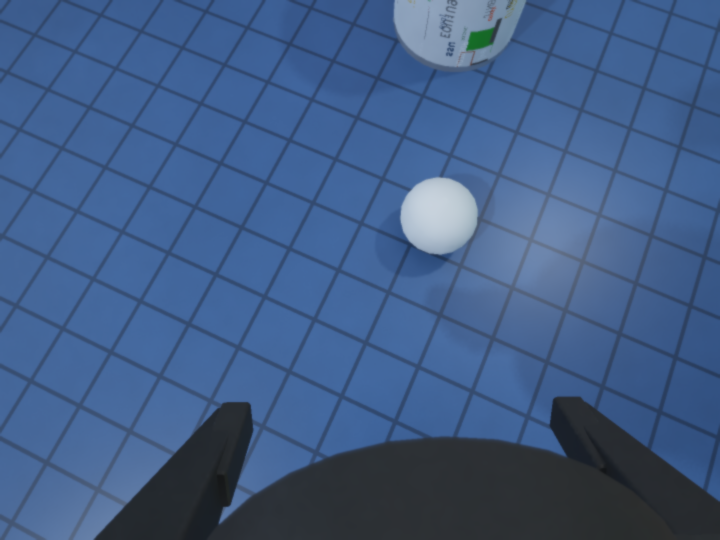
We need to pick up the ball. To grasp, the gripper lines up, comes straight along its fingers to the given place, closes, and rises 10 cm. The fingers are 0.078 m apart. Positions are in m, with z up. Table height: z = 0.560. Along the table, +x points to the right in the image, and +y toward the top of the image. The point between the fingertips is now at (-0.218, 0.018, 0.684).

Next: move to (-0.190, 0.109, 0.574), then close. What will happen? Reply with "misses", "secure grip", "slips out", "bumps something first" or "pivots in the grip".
secure grip

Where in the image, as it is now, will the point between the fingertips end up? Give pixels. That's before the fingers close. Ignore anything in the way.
(436, 229)

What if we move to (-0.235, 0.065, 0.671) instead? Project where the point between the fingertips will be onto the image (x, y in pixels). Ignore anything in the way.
(342, 256)

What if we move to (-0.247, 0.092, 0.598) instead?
(322, 246)

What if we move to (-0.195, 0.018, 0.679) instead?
(485, 414)
